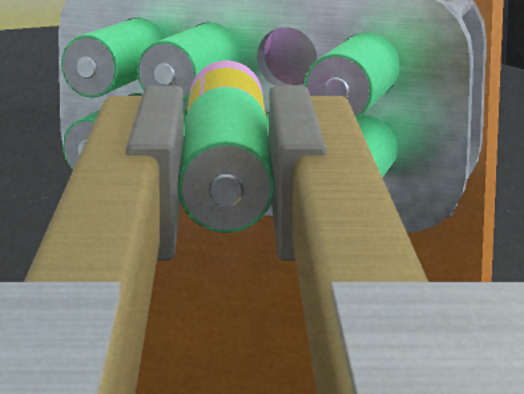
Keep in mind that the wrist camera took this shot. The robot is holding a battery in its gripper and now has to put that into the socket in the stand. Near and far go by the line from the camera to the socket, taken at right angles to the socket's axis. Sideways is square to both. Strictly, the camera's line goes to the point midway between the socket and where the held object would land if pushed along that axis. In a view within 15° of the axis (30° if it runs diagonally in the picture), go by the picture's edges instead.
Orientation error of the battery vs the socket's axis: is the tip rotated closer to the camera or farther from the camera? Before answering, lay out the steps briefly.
Tip at (226, 95)
50 mm back along its center line: (226, 188)
If it were straight, that would be at (104, 167)
The difference has a component of 83.3 px closer to the camera
At about 5.9 px/mm, that's 83.3 / 5.9 = 14.1 mm
Its rear end leans asin(14.1 / 50) = 16° that way, so its tip points farther from the camera
So: Farther
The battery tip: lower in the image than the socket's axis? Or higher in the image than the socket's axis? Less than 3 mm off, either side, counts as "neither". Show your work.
Tip at (226, 95), socket at (286, 58)
Gap along the axis ≈ 39.0 mm
Pushed straight in, it lands at (286, 59)
Its miss has a component of 0.9 px down in the image
Scale that way ≈ 4.31 px/mm
Offset = 0.9 / 4.31 = 0.2 mm
So: neither
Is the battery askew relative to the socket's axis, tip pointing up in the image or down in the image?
Up
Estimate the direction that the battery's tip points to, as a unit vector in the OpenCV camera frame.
[0.00, -0.17, 0.99]
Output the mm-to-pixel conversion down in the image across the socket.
4.3
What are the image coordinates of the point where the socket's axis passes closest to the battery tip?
(226, 94)
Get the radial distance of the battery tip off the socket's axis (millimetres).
0.2
